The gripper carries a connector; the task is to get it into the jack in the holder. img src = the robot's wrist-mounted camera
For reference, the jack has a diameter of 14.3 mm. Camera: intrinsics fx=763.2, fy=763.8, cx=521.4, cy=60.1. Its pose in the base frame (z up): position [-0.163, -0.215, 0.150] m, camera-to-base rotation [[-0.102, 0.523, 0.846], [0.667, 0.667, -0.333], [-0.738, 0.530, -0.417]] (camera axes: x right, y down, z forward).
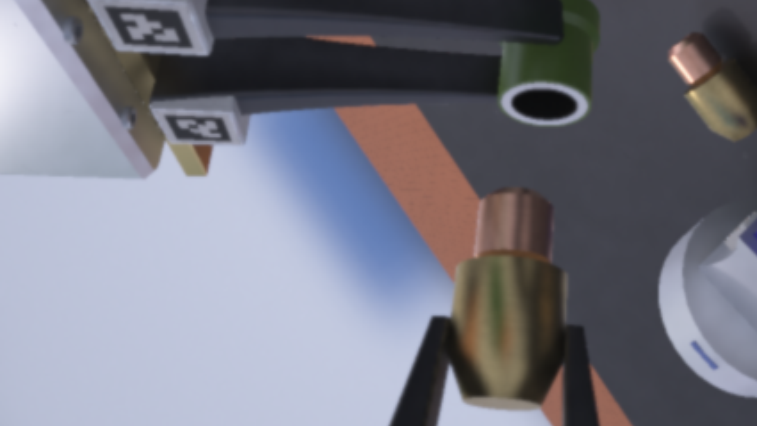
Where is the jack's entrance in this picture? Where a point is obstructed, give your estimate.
[544, 104]
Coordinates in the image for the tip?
[517, 197]
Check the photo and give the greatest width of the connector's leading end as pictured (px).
52 px
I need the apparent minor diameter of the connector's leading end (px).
20 px
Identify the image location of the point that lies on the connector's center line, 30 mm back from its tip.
[504, 372]
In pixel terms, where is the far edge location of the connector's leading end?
[517, 206]
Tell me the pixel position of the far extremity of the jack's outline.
[543, 120]
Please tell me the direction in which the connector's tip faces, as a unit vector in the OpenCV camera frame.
[0.07, -0.84, 0.53]
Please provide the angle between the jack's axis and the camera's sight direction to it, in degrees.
61°
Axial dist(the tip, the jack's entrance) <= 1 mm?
No
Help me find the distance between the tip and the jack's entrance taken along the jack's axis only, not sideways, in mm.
25.1 mm
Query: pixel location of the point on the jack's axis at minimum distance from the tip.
[537, 218]
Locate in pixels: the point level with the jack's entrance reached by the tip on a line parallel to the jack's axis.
[526, 78]
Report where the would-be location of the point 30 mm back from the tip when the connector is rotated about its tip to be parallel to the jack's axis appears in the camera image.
[504, 372]
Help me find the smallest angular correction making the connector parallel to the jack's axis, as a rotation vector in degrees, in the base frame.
[0, 0, 0]
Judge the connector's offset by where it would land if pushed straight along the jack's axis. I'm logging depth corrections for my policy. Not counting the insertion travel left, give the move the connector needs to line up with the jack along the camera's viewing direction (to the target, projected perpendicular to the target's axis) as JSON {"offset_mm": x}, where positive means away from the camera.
{"offset_mm": 10.2}
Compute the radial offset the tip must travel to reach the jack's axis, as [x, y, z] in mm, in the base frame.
[9.8, 3.5, -3.3]
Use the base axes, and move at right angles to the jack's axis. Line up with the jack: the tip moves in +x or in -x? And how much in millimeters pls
+x, 9.8 mm
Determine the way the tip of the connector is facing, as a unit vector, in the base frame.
[0.00, -0.69, -0.72]
